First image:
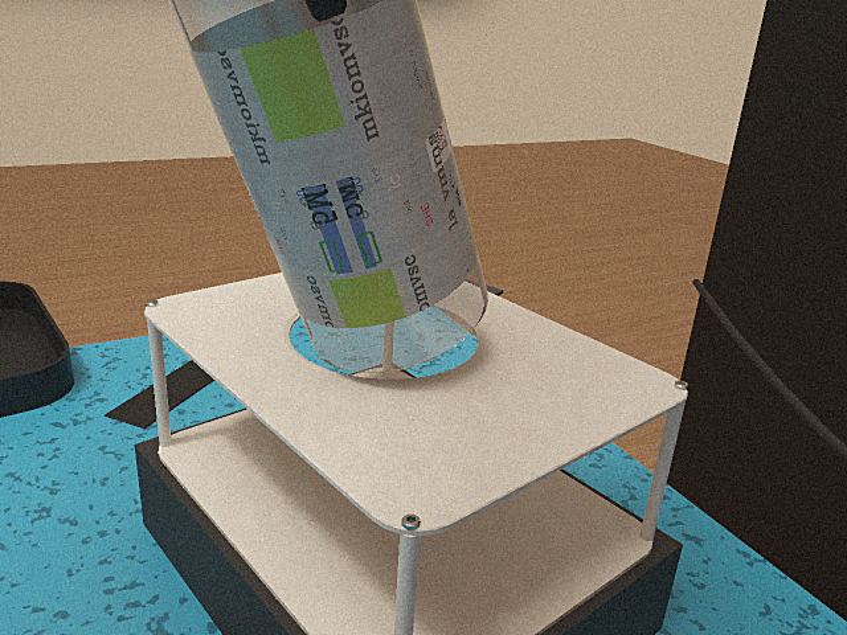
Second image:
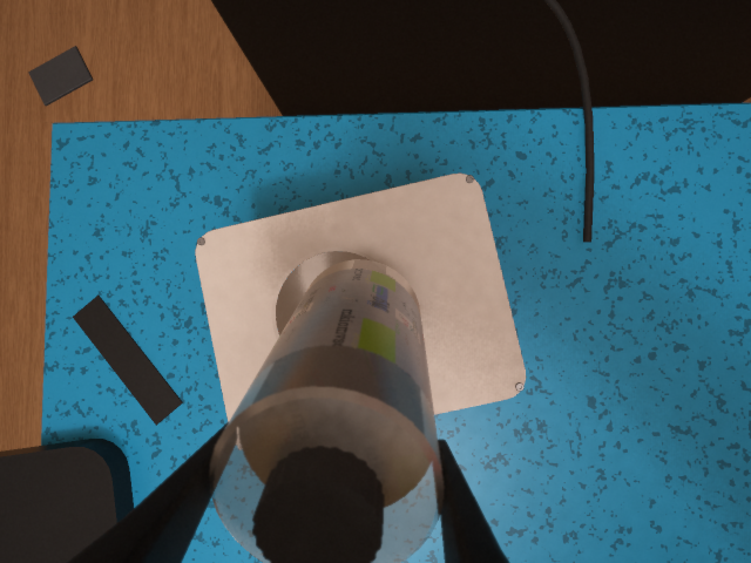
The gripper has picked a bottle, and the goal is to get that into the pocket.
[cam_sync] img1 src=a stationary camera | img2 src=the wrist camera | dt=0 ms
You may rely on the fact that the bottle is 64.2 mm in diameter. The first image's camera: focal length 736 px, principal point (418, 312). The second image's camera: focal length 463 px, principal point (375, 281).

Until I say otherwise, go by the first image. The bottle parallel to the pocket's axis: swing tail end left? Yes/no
No
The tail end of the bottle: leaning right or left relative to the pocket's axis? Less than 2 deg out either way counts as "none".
Left
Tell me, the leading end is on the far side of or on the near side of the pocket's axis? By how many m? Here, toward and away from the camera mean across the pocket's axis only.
0.0139 m to the near side
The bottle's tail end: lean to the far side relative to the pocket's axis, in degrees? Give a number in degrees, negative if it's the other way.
-10
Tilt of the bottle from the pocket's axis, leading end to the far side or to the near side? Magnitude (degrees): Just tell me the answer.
10 deg to the far side
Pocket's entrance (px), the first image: (384, 331)
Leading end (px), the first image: (400, 318)
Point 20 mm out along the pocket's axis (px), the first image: (386, 281)
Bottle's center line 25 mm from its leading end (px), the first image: (380, 258)
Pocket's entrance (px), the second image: (336, 312)
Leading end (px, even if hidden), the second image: (360, 315)
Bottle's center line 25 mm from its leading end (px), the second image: (357, 334)
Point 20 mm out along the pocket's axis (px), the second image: (331, 313)
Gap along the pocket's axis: 0.0120 m
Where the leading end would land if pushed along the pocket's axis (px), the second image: (362, 315)
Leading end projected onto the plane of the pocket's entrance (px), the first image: (398, 348)
